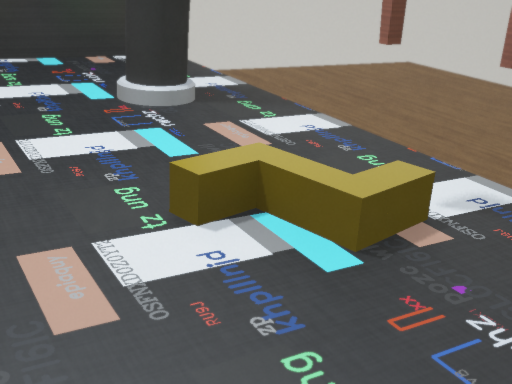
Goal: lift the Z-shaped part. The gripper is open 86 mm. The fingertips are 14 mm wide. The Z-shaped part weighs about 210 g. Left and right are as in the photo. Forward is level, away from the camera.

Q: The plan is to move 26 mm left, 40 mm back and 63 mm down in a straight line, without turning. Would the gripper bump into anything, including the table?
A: No.
